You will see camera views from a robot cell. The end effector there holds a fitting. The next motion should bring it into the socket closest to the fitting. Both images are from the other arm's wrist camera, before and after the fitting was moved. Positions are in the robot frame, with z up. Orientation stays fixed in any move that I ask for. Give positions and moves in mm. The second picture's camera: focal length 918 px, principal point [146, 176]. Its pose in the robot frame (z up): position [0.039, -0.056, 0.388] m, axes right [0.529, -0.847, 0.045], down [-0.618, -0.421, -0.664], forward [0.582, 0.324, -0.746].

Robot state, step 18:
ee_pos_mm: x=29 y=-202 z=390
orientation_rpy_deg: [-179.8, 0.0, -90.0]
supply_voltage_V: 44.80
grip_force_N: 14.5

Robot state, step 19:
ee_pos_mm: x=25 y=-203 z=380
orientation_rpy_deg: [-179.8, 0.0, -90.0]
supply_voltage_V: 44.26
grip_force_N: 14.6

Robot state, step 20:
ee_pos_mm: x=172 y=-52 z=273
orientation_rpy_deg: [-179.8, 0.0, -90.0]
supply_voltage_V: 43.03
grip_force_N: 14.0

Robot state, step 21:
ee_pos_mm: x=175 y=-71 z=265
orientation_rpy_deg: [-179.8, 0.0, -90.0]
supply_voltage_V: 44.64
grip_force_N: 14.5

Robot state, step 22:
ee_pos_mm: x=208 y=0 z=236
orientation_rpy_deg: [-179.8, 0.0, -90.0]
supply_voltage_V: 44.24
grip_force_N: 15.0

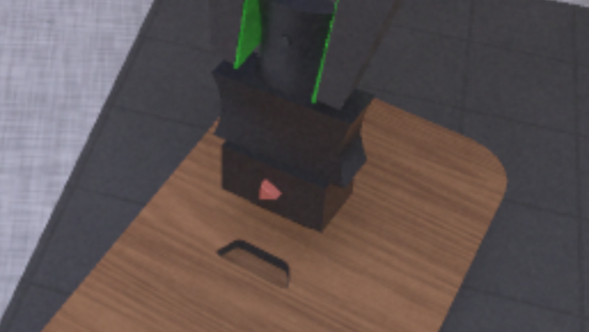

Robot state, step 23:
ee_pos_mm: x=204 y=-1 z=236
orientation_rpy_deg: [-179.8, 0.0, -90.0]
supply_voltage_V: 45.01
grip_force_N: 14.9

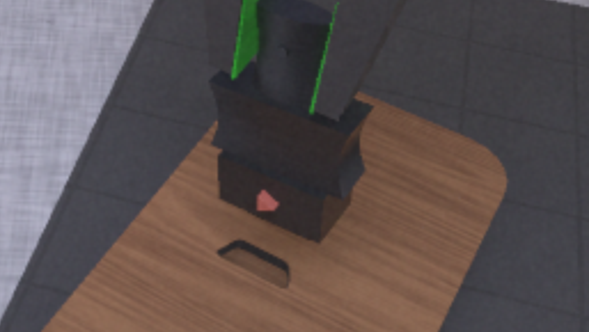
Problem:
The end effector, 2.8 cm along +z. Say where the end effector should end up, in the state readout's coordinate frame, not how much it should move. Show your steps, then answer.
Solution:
Now at x=204 y=-1 z=236
Move by x=0 y=0 z=28
x: 204 + 0 = 204
y: -1 + 0 = -1
z: 236 + 28 = 264
=> x=204 y=-1 z=264
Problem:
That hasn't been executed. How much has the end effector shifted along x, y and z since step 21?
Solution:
x=29 y=70 z=-29
